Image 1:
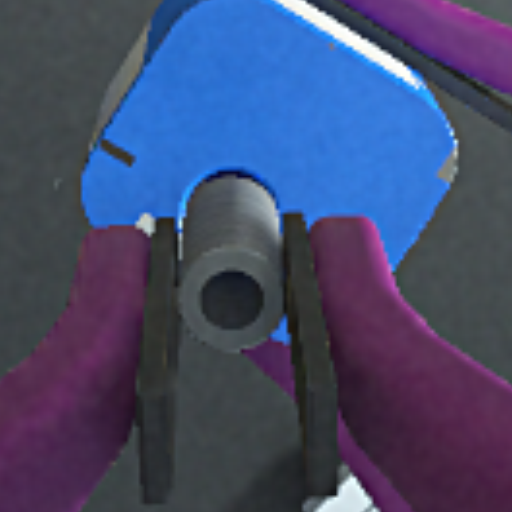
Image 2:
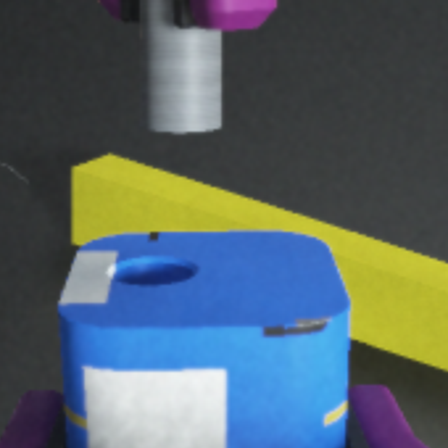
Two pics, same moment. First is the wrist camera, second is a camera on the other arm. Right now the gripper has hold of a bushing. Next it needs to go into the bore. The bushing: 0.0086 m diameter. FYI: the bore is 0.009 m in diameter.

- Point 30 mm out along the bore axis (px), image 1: [234, 325]
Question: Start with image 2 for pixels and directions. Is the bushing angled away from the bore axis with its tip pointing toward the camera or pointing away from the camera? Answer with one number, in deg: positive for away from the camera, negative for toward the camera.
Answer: -1
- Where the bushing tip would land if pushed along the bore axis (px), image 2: [184, 263]
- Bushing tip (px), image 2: [181, 125]
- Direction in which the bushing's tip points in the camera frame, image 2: [0.00, 0.96, 0.29]
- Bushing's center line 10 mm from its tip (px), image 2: [181, 32]
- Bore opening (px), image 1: [229, 214]
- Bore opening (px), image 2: [153, 270]
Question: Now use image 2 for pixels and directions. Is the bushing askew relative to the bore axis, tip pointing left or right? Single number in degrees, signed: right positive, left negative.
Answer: -1
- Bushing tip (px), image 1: [230, 223]
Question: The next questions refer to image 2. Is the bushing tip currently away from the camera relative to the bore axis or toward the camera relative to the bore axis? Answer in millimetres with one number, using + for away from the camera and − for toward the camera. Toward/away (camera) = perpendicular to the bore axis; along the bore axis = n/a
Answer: 2.2
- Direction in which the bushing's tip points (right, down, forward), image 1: [0.04, -0.16, 0.99]
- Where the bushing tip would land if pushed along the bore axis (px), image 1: [228, 175]
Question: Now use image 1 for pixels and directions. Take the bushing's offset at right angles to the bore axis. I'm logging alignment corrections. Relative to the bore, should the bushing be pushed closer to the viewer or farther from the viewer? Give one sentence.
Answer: It should be pushed farther from the viewer.
